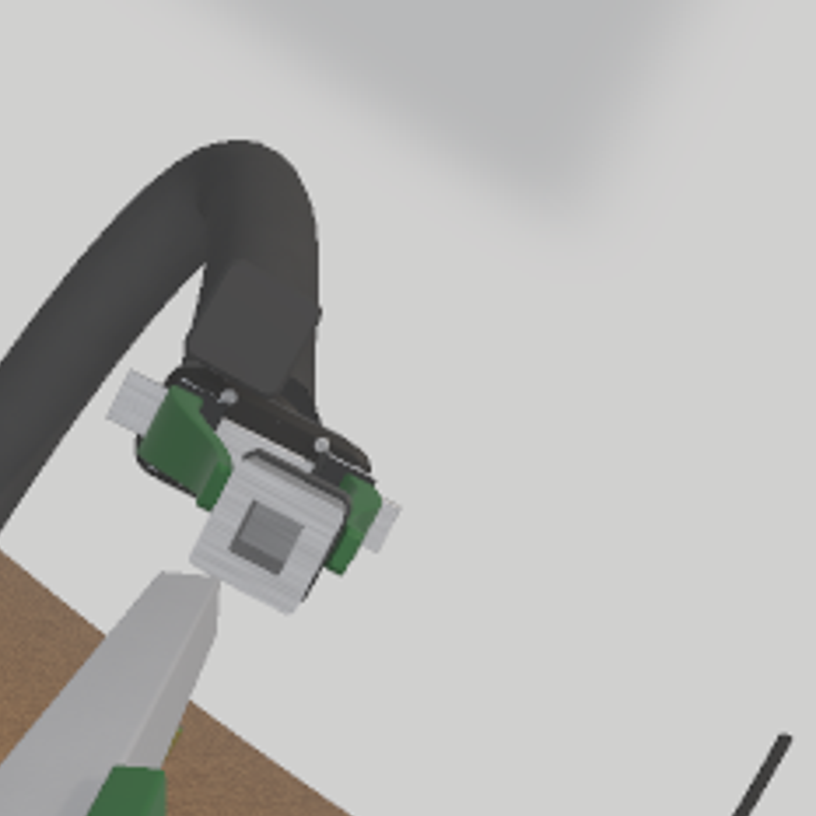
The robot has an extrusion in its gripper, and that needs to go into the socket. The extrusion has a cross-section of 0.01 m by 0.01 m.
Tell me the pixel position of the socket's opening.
[265, 538]
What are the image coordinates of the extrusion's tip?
[187, 604]
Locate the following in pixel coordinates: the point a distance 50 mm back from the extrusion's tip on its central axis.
[128, 703]
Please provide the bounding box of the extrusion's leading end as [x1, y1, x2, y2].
[154, 570, 220, 637]
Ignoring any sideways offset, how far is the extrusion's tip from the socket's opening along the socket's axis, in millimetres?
Can't tell exactly when looking along the axis: roughly 30 to 51 mm. A side view would help.
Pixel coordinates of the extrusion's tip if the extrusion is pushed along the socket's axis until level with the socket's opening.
[222, 568]
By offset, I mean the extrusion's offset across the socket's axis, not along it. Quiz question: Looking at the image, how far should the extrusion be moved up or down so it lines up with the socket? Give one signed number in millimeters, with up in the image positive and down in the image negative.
+6.2 mm
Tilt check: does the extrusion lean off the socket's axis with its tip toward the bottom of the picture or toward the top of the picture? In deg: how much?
Up, 3°
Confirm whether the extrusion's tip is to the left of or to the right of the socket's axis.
Left
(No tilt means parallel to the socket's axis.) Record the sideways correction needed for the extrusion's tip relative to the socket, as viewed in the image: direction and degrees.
Right, 2°
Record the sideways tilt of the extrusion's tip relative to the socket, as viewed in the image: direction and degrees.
Left, 2°
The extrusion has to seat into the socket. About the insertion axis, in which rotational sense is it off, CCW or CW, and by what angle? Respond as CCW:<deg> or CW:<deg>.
CCW:23
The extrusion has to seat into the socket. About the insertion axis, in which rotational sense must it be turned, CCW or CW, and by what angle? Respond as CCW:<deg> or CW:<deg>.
CW:23
